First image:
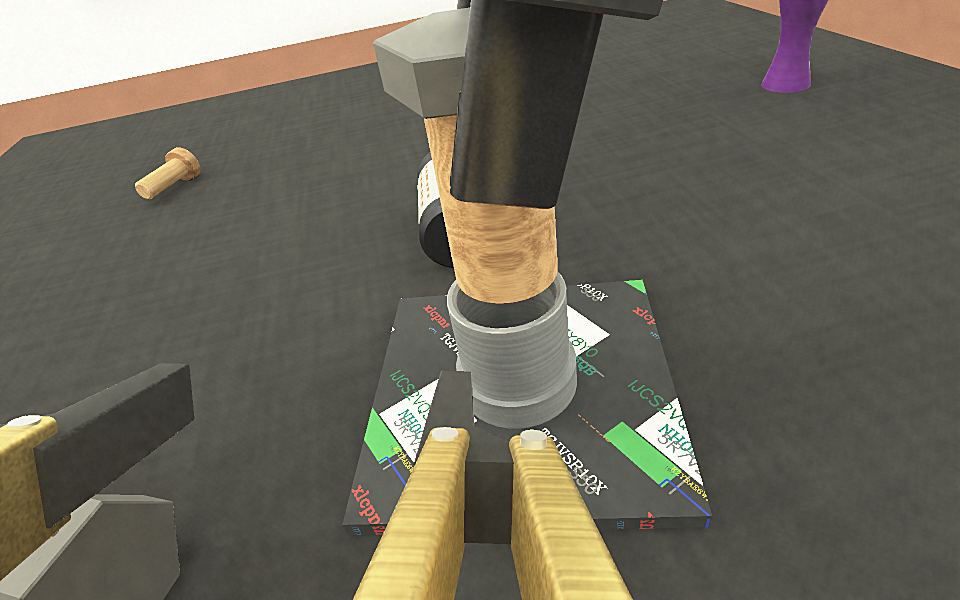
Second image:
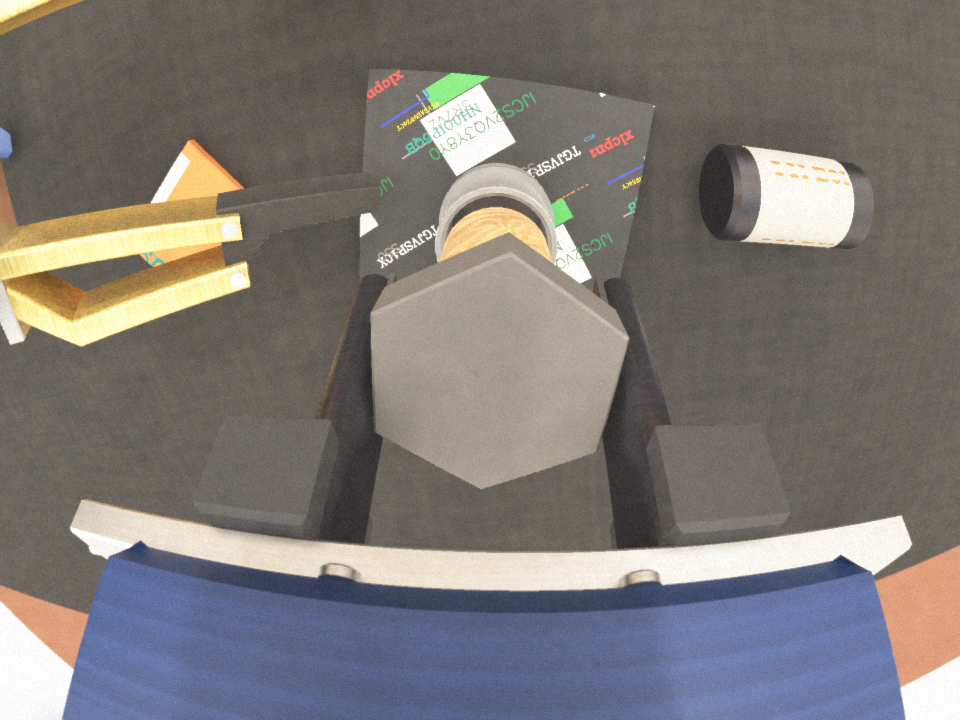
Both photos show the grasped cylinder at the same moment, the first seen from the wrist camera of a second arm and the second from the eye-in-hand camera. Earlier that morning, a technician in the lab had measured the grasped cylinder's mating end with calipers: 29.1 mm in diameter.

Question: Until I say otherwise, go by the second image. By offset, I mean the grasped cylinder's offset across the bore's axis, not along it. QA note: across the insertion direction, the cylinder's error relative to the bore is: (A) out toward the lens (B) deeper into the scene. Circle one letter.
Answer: B
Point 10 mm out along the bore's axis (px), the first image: (501, 263)
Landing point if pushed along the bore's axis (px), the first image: (509, 290)
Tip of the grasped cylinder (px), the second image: (495, 258)
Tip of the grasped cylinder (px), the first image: (506, 270)
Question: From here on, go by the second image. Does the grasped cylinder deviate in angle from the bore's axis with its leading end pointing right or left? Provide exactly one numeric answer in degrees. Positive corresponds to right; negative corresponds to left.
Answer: 0
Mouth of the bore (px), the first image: (505, 291)
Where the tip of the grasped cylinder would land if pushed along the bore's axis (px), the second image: (496, 250)
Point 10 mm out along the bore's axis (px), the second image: (496, 258)
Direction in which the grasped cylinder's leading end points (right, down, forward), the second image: [0.03, -0.50, 0.86]
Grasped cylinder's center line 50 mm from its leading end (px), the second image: (494, 346)
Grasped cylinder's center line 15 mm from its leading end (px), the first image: (500, 225)
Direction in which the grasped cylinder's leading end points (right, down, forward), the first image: [0.13, 0.77, 0.63]
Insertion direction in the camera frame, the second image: [0.03, -0.49, 0.87]
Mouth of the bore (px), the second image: (496, 247)
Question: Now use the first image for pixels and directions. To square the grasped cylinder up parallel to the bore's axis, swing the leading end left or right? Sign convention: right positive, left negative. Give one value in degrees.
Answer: 0
